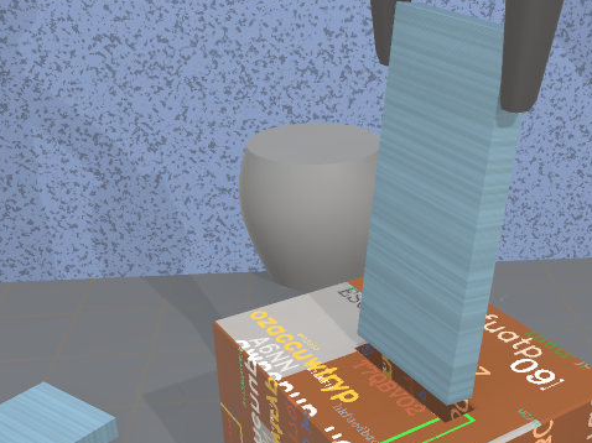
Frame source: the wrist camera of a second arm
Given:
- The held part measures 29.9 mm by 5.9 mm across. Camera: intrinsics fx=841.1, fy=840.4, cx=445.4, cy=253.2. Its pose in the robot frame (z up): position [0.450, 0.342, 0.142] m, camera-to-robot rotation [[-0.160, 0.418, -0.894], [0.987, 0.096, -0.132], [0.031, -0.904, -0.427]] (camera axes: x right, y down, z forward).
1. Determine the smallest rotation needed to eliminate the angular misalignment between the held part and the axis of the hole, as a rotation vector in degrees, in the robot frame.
[6, 5, 0]

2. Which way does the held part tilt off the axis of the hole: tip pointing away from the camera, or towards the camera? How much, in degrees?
4 degrees towards

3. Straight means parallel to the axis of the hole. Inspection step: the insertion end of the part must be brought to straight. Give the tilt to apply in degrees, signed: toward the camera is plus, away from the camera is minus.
-4°

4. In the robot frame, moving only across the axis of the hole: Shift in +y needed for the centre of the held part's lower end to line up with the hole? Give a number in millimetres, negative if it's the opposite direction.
0
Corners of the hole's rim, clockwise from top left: (353, 346), (382, 336), (475, 407), (445, 421)

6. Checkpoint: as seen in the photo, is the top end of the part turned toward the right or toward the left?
right

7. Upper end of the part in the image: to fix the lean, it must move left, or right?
left
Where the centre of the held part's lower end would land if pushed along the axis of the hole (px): (411, 372)

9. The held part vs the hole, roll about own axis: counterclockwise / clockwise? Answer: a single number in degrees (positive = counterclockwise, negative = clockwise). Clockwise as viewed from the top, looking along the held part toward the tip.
+1
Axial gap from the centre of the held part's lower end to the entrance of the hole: 2 mm
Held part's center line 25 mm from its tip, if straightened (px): (412, 249)
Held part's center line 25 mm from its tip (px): (428, 247)
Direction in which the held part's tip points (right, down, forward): [-0.14, 0.92, 0.36]
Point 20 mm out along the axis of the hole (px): (412, 284)
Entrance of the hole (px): (411, 375)

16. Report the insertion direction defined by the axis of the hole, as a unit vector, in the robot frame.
[0.00, 0.00, -1.00]

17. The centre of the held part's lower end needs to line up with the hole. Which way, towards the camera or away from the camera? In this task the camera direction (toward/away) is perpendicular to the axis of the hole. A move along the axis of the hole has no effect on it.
Towards
